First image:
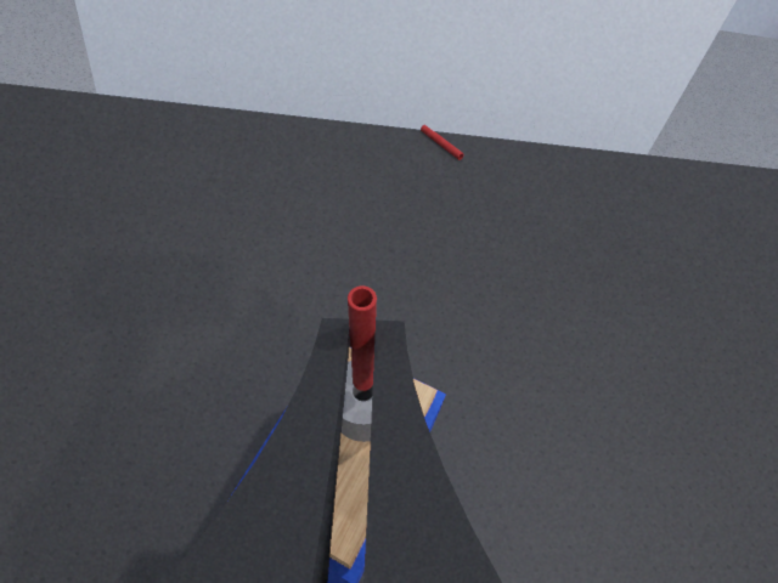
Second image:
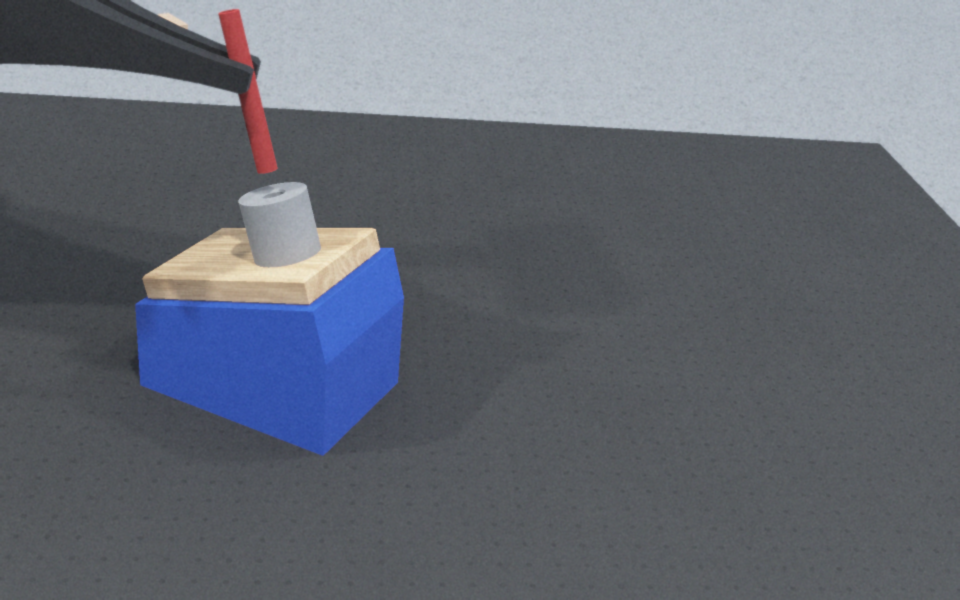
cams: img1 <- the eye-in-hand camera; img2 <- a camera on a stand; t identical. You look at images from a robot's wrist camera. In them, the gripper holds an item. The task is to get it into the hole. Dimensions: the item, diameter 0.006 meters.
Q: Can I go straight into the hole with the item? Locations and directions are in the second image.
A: Yes. It's lined up and straight, so slide it straight in.
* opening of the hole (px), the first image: (363,390)
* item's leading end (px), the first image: (363,380)
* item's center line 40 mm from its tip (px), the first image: (362,313)
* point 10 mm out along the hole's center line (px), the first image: (362,377)
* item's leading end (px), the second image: (267,170)
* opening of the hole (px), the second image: (272,193)
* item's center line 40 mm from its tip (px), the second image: (234,35)
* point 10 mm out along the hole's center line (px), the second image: (264,161)
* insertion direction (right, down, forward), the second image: [0.17, 0.91, 0.38]
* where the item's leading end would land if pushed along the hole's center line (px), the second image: (273,193)
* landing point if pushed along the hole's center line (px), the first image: (363,389)
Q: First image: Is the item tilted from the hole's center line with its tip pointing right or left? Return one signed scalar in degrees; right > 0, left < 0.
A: 0
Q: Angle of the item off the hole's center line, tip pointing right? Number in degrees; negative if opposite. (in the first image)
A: 0
